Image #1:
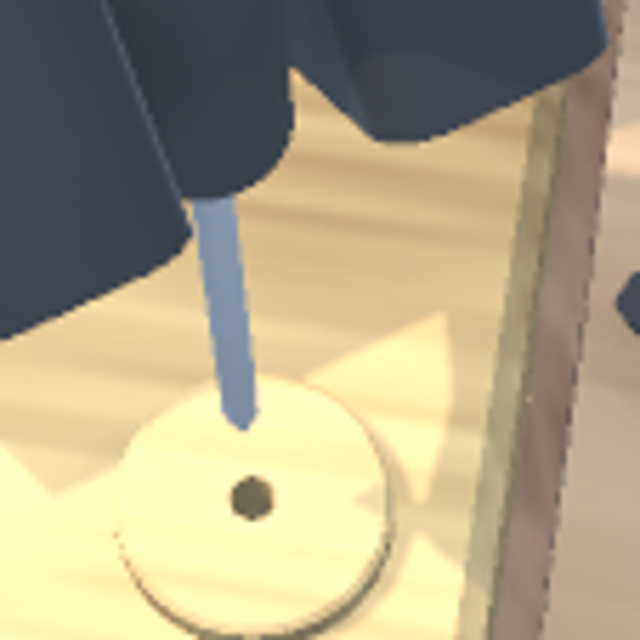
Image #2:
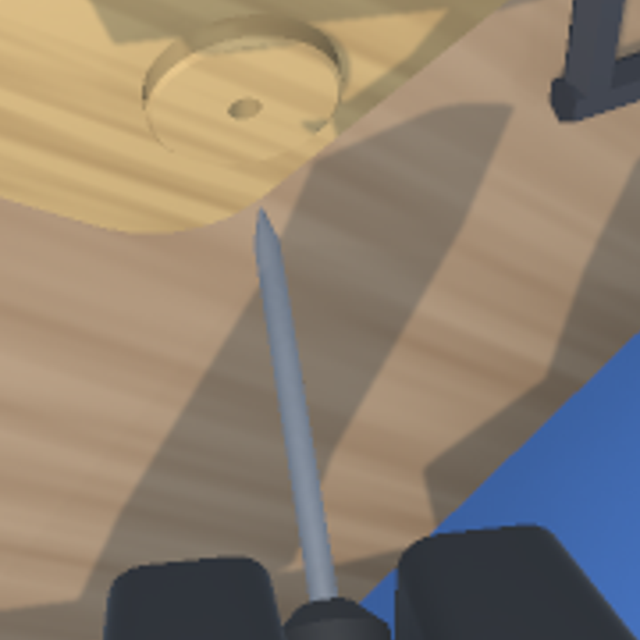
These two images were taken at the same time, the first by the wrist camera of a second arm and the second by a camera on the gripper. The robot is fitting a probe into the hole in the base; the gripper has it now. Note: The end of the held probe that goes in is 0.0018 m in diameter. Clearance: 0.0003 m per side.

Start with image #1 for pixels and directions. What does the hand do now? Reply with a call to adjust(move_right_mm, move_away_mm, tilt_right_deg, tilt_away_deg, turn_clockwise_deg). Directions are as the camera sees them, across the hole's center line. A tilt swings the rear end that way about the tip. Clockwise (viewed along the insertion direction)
adjust(0.0, 0.0, 0, 0, 0)
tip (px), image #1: (243,431)
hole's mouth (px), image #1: (252,498)
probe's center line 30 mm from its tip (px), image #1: (204,139)
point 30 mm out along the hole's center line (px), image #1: (218,238)
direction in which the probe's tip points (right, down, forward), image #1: [0.10, 0.52, 0.85]
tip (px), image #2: (261,209)
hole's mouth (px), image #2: (244,108)
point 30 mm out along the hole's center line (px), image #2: (305,481)
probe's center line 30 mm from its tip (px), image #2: (326,610)
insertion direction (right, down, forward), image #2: [-0.10, -0.92, 0.38]
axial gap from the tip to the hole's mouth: 8.8 mm
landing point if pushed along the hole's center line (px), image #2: (244,108)
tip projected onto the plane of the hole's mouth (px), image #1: (252,497)
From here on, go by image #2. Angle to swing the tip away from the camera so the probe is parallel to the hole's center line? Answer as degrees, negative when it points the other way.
0
